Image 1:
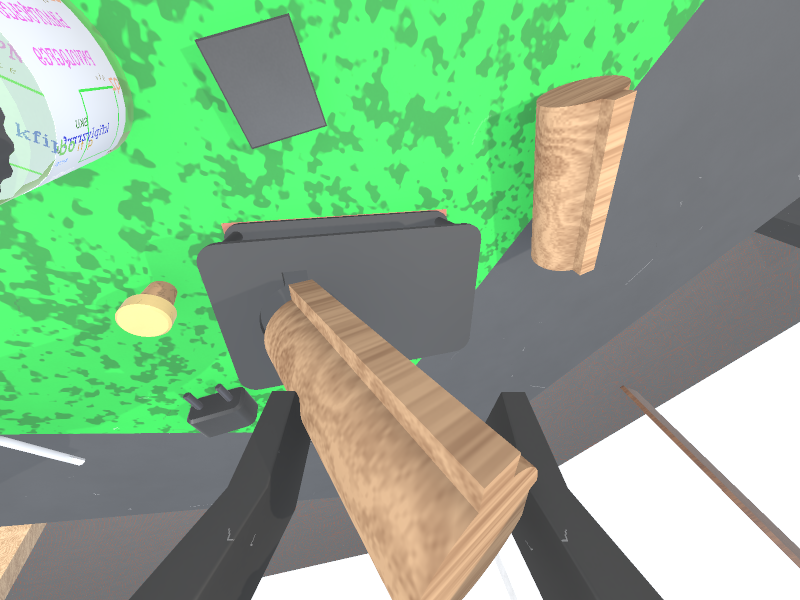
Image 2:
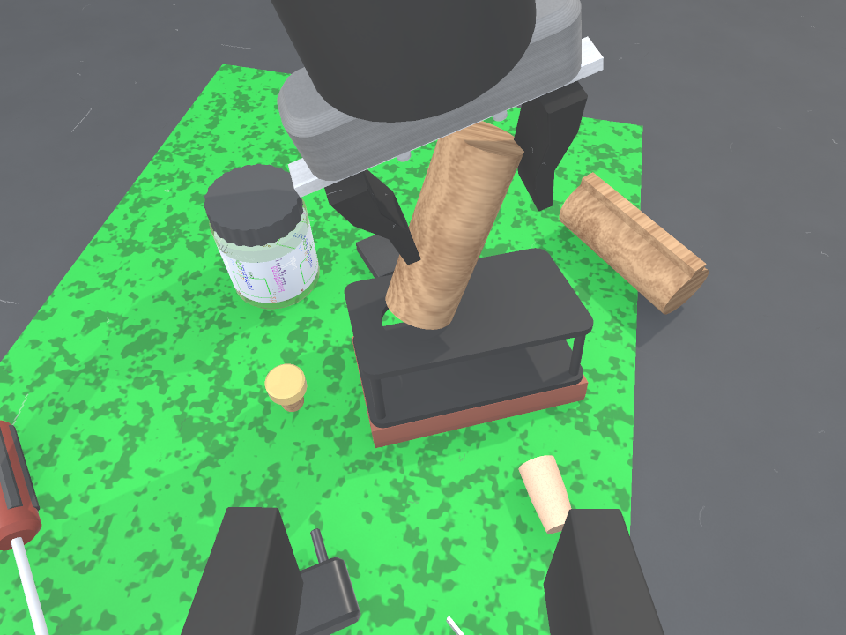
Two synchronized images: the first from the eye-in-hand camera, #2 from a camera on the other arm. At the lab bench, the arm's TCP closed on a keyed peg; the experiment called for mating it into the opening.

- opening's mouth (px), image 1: (304, 320)
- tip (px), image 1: (309, 332)
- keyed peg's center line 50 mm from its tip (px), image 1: (374, 413)
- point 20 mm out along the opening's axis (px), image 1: (302, 348)
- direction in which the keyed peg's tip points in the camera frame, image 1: [-0.59, -0.36, 0.72]
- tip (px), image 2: (419, 306)
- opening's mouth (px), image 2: (415, 316)
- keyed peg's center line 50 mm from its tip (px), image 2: (454, 215)
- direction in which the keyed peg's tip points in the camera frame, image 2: [-0.30, 0.76, 0.58]
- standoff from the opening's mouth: 7.3 mm
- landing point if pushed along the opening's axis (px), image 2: (420, 317)
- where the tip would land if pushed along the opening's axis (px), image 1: (309, 323)

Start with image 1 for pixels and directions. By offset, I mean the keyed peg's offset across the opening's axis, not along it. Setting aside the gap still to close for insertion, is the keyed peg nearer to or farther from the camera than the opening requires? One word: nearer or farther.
farther

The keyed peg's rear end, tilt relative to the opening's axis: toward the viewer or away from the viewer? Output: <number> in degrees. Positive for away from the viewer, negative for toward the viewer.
-4

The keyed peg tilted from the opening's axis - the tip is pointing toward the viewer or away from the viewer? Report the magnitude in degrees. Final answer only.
away, 4°

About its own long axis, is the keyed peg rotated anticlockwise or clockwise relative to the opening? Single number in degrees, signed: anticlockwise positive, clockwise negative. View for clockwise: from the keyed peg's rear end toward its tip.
-1

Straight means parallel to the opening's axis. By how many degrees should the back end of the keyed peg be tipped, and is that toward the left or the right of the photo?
20°, toward the left.
